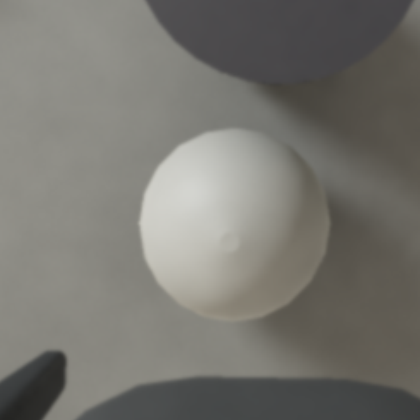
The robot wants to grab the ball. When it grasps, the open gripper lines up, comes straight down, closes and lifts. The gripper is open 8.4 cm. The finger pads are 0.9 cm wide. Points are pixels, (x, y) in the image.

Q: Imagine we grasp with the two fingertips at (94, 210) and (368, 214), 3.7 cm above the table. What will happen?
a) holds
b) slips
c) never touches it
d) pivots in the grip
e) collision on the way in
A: a
